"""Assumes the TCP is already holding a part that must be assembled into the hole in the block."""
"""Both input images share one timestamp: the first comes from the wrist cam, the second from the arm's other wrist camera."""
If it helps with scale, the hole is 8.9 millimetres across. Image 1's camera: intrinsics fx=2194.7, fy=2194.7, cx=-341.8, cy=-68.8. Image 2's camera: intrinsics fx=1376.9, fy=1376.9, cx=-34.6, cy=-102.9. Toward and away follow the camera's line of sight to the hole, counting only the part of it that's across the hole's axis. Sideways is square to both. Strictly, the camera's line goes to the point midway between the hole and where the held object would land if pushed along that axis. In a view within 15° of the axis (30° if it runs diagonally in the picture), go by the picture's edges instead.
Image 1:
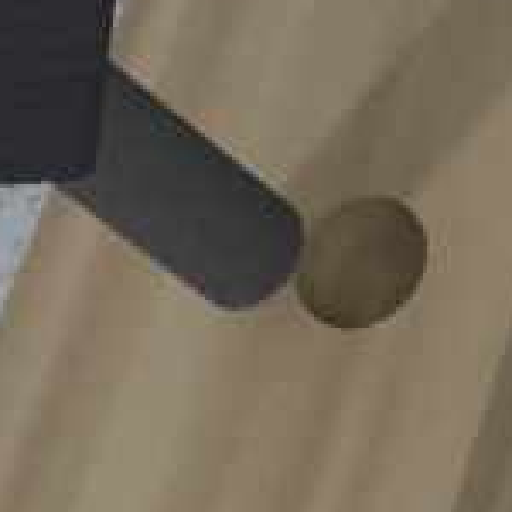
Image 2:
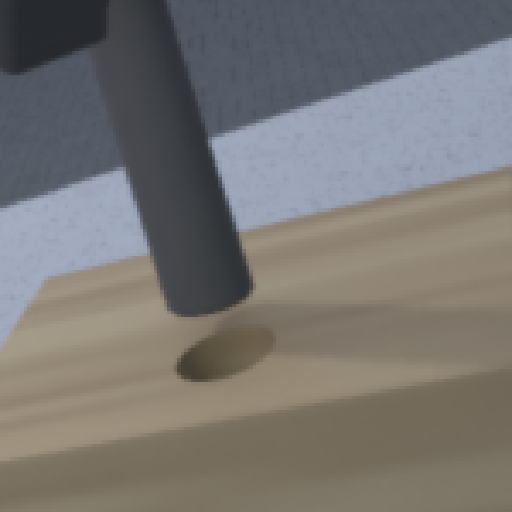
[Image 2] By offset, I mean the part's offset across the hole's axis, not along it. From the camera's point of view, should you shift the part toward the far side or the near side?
The near side

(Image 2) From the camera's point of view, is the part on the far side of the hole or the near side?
The far side

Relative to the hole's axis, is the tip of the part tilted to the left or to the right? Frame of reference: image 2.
left

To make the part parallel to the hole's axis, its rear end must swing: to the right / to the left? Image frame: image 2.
left

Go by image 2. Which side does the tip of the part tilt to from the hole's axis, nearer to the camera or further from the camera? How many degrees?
nearer, 5 deg

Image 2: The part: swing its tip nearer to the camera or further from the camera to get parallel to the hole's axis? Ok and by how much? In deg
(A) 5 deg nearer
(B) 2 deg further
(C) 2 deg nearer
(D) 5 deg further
D
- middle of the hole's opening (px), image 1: [360, 261]
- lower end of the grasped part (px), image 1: [253, 255]
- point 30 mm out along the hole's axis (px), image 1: [79, 37]
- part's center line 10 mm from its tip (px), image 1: [155, 179]
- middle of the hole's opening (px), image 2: [225, 353]
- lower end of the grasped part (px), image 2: [211, 300]
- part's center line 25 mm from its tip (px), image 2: [128, 31]
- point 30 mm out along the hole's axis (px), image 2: [94, 27]
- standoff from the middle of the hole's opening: 2.2 mm
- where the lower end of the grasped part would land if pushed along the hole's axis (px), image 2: [220, 322]
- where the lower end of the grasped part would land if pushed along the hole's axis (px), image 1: [272, 269]
